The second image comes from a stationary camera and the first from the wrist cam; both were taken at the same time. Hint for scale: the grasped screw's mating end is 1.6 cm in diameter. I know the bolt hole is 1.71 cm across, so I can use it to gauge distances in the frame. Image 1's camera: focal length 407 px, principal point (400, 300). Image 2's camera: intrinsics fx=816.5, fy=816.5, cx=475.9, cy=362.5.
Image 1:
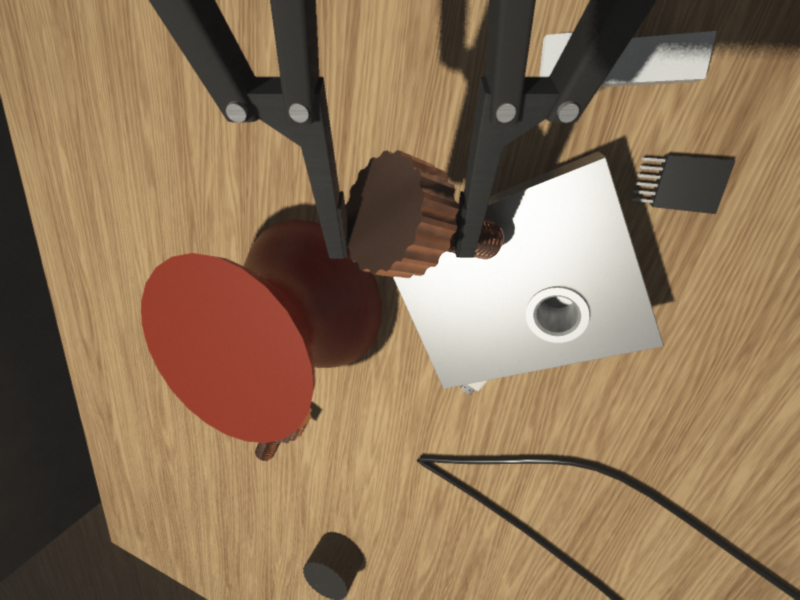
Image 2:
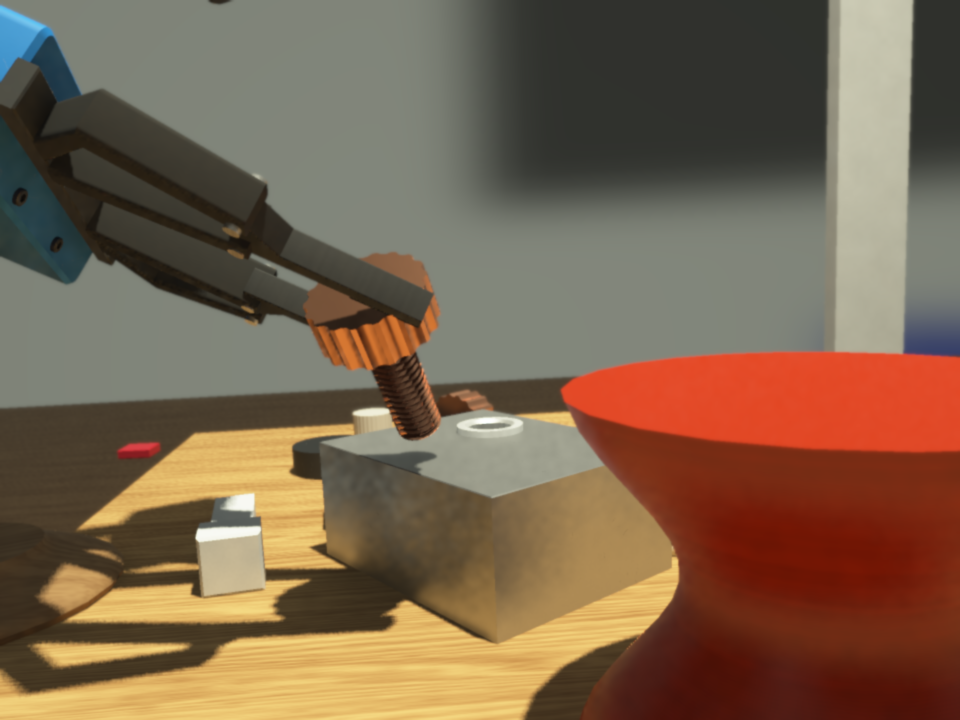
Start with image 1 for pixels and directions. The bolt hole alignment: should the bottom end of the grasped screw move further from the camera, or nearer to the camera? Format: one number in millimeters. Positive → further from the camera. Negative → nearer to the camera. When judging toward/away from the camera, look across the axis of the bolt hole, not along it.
+27
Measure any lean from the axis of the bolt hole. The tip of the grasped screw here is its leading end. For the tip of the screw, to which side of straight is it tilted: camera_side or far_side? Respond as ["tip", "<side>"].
["tip", "far_side"]
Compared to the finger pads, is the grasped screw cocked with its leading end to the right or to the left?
right
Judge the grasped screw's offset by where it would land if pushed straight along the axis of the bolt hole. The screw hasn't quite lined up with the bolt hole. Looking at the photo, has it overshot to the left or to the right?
It has overshot to the left.
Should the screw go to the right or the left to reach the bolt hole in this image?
The right
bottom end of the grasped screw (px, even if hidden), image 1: (487, 241)
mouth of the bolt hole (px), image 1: (556, 316)
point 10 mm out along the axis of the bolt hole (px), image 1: (556, 325)
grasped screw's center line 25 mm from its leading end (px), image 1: (448, 230)
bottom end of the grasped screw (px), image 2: (419, 425)
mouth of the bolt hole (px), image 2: (489, 424)
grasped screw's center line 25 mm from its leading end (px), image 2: (397, 371)
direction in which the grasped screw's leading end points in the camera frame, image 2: [0.24, 0.74, 0.63]
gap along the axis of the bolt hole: 9 mm
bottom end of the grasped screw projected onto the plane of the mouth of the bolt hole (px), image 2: (420, 450)
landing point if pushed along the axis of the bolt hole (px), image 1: (491, 236)
